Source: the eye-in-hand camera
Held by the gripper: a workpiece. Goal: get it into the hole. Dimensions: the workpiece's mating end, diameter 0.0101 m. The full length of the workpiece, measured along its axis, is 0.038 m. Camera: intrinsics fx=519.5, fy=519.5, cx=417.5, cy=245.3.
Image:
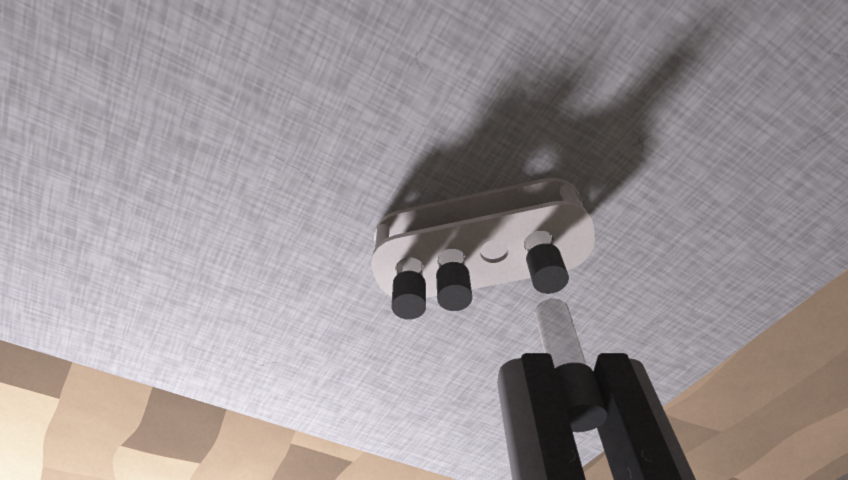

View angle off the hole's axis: 38°
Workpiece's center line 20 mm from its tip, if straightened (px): [566, 359]
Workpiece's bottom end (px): [551, 308]
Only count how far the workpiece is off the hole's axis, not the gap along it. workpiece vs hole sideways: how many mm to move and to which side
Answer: 13.5 mm, left
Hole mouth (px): [494, 251]
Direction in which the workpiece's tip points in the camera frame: [-0.01, -0.63, 0.78]
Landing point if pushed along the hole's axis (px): [529, 237]
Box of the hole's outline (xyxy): [480, 239, 509, 262]
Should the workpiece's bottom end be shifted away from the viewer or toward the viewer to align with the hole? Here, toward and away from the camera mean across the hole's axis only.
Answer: Away
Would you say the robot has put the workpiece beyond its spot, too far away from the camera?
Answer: No
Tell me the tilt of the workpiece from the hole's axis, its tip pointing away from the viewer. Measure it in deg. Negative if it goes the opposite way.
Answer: -3
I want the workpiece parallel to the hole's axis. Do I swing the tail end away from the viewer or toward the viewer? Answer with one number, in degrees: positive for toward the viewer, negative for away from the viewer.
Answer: 3
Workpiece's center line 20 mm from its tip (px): [566, 361]
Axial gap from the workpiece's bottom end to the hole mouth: 37.8 mm
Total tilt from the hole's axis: 3°
